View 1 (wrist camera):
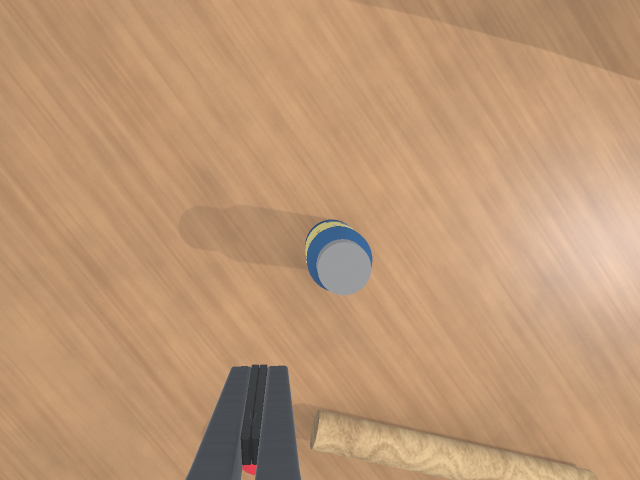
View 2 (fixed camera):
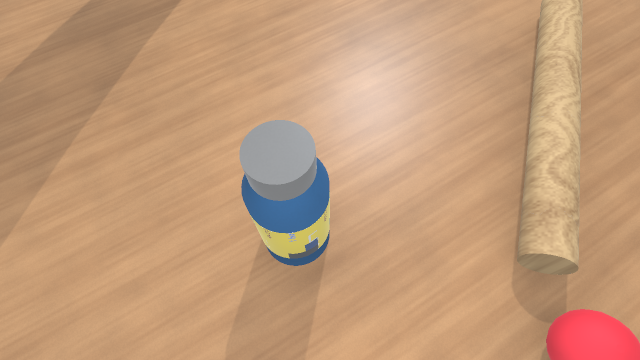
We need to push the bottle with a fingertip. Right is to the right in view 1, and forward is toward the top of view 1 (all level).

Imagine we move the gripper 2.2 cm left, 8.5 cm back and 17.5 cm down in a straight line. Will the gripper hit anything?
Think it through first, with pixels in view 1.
Path of the gripper's tip: (260, 376) to (251, 387)
Height above the table: 19.4 cm to 1.9 cm
Nothing is in the way.
Answer: No
